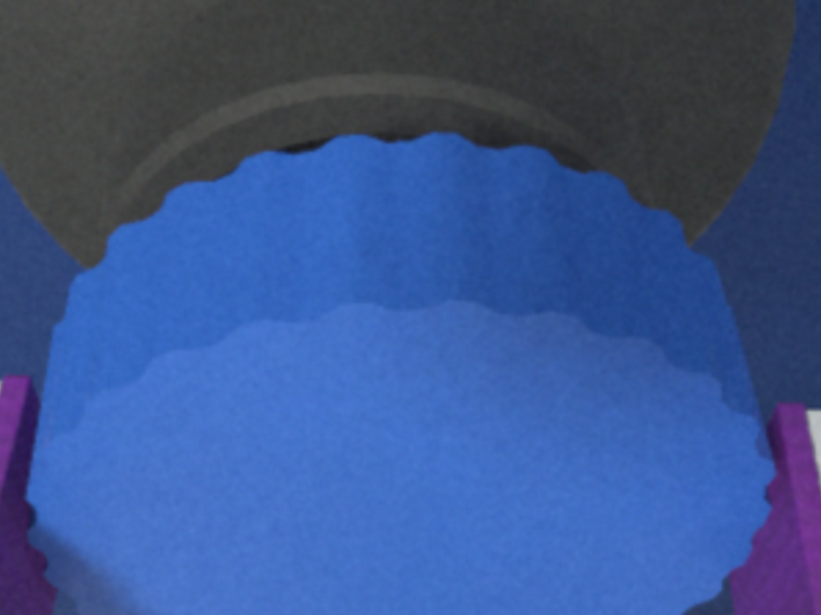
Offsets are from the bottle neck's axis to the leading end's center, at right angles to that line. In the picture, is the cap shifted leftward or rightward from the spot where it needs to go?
It's shifted rightward.
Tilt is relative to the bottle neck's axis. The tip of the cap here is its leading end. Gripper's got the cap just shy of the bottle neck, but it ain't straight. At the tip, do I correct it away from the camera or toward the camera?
Away
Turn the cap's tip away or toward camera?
away
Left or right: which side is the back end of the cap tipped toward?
Right
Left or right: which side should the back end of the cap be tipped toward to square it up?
Left
